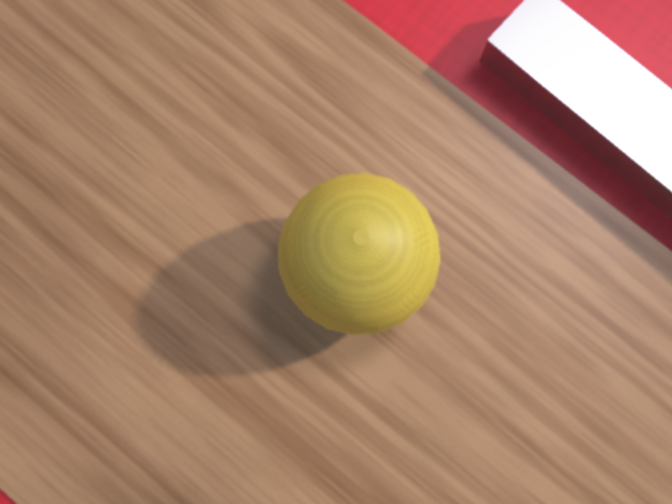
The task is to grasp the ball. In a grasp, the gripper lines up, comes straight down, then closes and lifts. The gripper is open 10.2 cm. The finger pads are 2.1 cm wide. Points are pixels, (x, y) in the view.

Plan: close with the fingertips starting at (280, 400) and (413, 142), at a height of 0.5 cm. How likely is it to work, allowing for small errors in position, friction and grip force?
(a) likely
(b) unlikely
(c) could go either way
a
